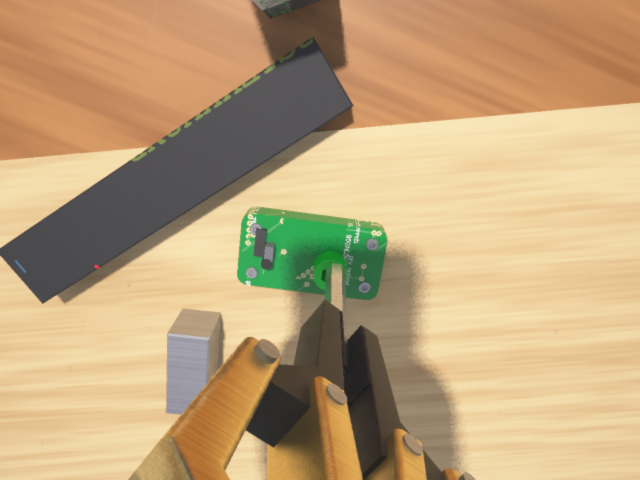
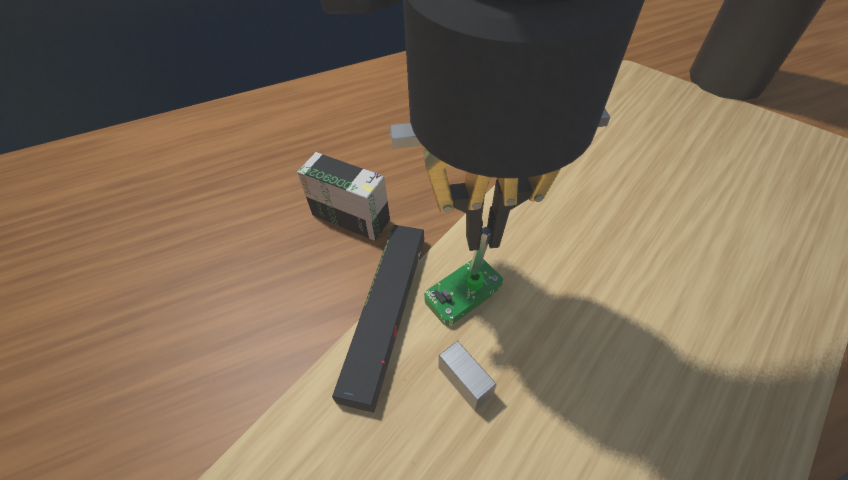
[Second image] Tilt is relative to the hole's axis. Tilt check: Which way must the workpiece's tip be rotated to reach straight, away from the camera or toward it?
The tip must be rotated 5° toward the camera.
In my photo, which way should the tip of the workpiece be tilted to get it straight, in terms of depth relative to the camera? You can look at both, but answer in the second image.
Toward the camera
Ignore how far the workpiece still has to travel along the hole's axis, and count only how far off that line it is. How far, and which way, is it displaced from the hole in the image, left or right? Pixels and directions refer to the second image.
1.3 mm left
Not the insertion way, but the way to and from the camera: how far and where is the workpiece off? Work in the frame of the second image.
3.1 mm too far from the camera
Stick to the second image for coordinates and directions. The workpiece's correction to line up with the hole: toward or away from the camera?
Toward
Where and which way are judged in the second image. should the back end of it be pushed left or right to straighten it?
left
